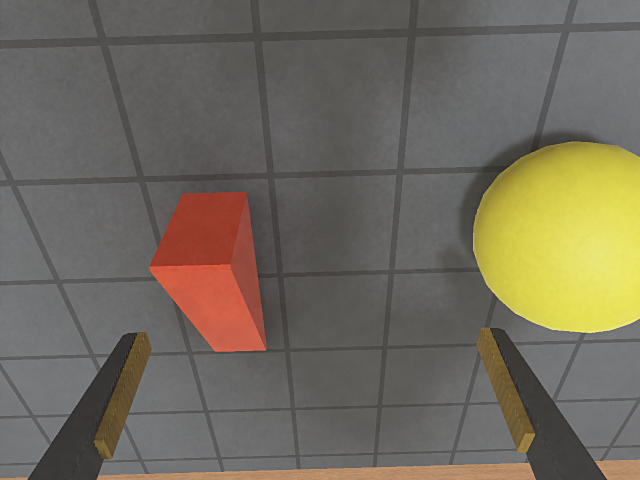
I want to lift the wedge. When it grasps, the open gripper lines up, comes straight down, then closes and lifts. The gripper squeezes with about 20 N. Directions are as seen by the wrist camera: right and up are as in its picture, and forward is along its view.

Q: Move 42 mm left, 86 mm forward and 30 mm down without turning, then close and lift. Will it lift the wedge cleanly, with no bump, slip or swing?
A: No
